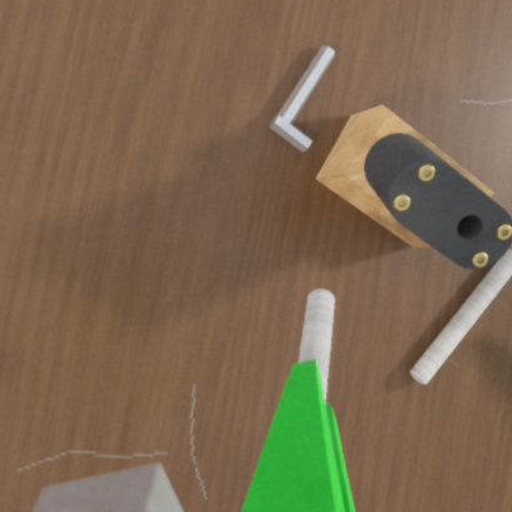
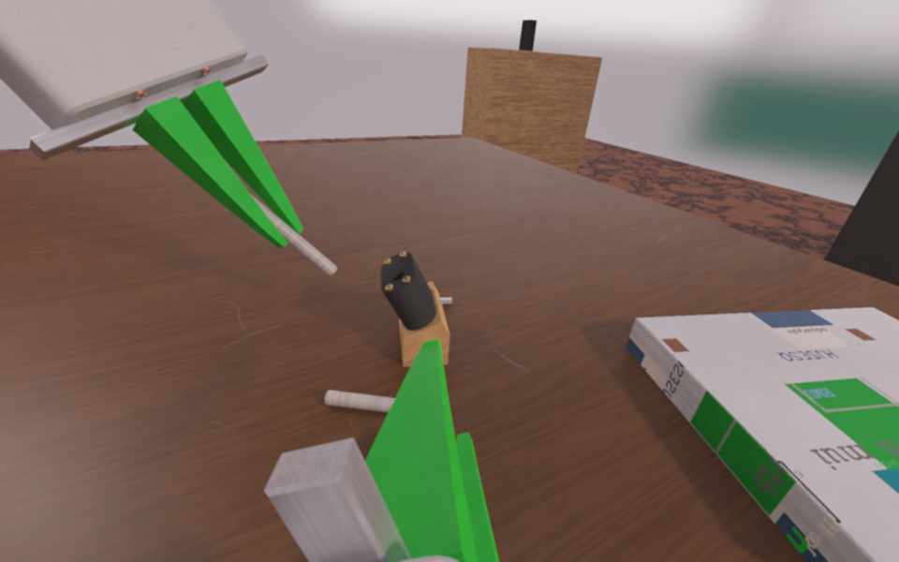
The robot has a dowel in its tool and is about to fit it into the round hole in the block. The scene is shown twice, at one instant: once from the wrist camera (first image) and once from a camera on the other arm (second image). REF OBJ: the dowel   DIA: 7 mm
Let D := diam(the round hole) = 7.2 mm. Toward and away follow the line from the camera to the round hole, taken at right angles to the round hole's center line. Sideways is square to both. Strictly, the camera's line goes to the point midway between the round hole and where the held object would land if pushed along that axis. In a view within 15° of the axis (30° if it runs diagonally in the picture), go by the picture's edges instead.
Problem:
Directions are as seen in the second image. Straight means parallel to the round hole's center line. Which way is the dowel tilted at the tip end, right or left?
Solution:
Right

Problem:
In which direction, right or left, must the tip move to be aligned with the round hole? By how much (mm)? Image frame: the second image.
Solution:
Right, 28.4 mm

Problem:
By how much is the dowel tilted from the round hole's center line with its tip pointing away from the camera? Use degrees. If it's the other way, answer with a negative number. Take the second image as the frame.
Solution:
-9

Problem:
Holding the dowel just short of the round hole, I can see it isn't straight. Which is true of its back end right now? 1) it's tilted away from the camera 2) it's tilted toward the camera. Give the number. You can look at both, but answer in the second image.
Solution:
1

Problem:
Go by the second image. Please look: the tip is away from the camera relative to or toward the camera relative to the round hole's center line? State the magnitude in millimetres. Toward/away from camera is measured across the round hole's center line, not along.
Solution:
Away, 33.6 mm

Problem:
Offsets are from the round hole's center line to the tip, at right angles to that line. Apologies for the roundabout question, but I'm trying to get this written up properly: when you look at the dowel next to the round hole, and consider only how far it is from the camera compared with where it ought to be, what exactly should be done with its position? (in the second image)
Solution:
Move it closer to the camera
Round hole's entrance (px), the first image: (469, 227)
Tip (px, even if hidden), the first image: (321, 298)
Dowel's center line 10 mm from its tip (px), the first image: (318, 324)
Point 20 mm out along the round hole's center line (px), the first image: (501, 259)
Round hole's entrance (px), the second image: (398, 276)
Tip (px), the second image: (333, 272)
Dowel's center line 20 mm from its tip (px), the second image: (306, 249)
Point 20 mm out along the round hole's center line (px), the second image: (380, 245)
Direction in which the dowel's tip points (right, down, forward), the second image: [0.66, 0.64, 0.40]
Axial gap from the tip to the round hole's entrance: 7.6 mm
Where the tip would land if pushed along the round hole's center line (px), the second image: (340, 282)
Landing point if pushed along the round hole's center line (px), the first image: (316, 284)
